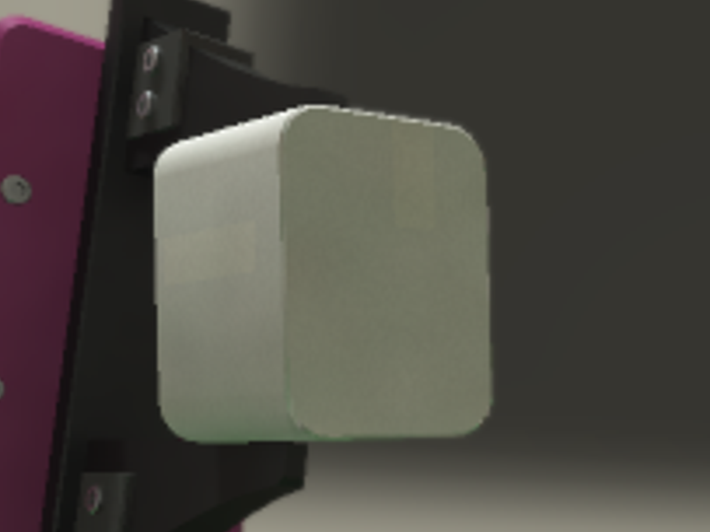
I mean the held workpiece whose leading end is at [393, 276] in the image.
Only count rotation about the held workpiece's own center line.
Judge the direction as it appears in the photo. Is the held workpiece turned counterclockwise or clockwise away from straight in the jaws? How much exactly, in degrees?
Counterclockwise, 9°
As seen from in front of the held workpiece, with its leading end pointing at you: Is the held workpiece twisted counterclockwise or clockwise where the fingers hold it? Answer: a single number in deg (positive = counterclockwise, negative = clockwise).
9
